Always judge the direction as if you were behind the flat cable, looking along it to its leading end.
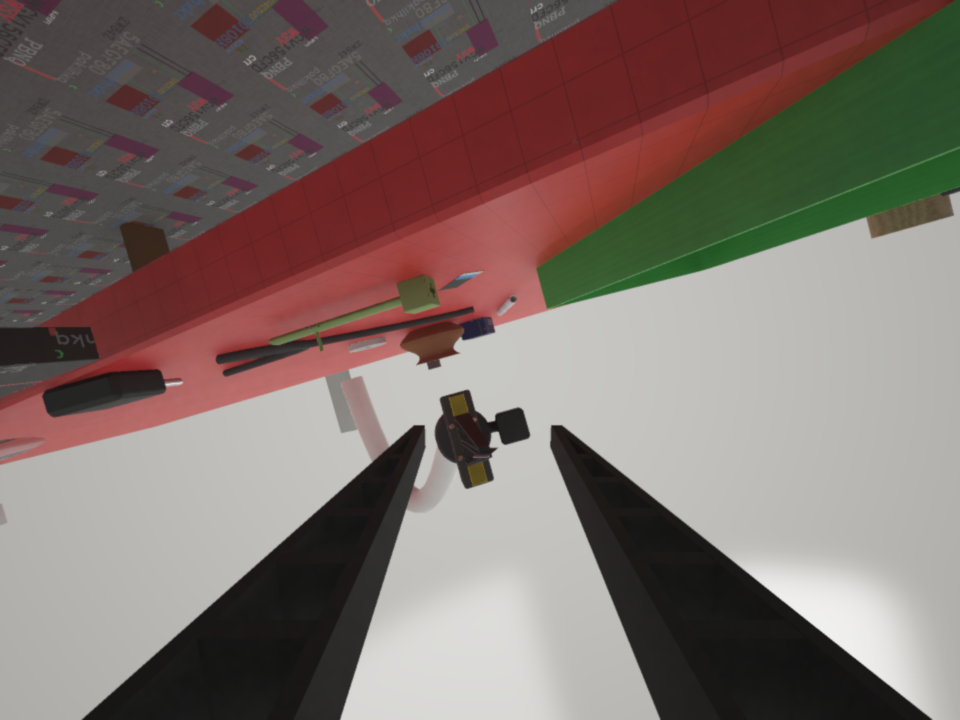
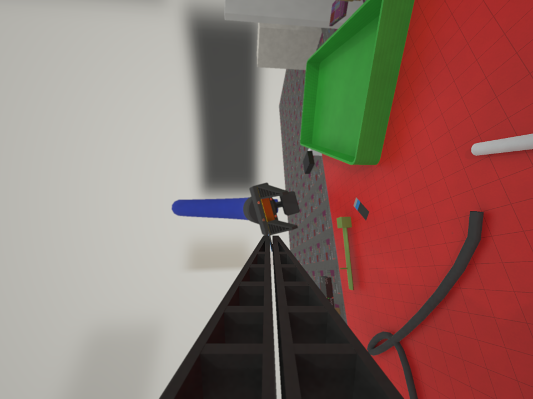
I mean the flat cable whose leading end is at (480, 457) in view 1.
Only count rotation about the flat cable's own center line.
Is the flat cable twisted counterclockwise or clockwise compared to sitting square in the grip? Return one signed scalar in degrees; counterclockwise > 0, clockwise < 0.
12.2

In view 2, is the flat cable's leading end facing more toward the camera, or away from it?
Away

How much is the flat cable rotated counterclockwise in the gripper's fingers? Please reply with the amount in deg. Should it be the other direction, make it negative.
12.2
